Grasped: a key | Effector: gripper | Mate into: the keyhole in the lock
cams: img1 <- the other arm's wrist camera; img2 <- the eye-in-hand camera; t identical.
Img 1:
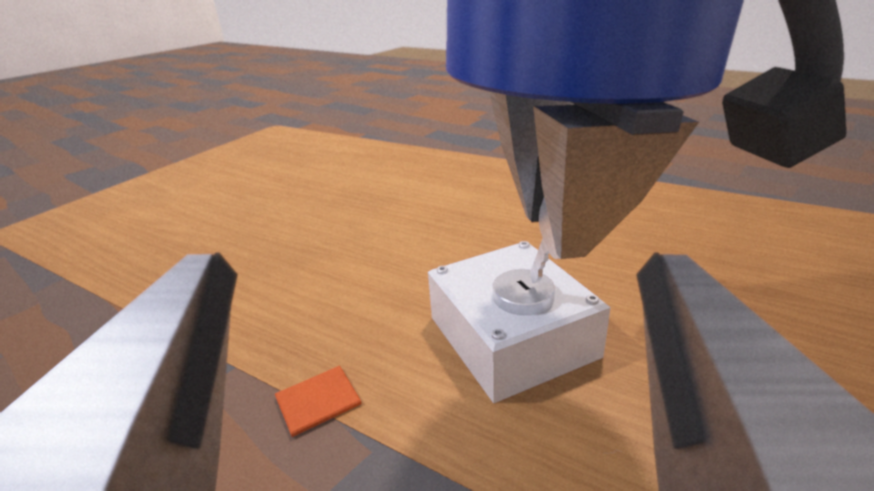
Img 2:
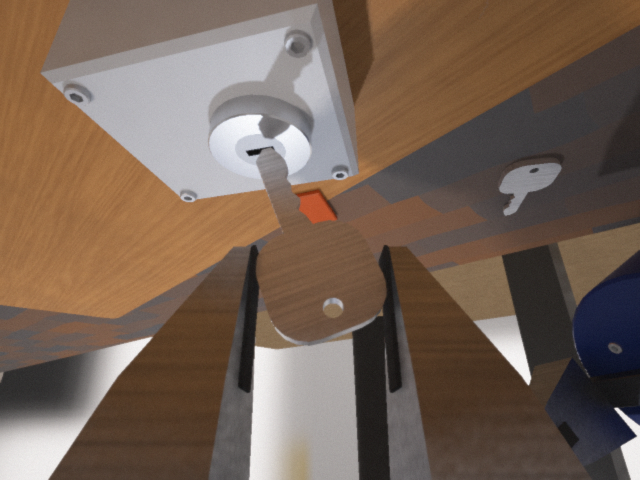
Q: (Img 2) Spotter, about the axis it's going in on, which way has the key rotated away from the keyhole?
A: Clockwise

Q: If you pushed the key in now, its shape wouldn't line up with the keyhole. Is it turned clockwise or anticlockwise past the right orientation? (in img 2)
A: It's turned clockwise past it.

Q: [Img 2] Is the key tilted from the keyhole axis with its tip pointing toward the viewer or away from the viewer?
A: Away

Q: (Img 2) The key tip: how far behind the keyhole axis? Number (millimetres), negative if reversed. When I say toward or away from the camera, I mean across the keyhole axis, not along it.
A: -4.1

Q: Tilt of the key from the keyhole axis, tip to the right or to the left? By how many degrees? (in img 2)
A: 19 degrees left
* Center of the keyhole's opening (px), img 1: [523, 285]
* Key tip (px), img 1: [533, 281]
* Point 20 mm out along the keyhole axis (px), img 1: [524, 246]
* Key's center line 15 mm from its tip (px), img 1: [542, 259]
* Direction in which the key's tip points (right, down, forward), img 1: [-0.09, 0.65, 0.76]
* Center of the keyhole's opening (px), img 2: [260, 151]
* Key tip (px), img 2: [267, 151]
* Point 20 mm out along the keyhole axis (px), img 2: [256, 218]
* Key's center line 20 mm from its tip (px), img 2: [292, 213]
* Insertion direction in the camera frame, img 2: [-0.02, -0.91, 0.41]
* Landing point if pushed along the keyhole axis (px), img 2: [267, 141]
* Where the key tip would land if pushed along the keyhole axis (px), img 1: [533, 286]

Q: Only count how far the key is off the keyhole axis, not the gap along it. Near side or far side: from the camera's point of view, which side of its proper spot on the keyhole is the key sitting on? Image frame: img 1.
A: Near side

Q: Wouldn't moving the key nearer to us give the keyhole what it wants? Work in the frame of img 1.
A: No
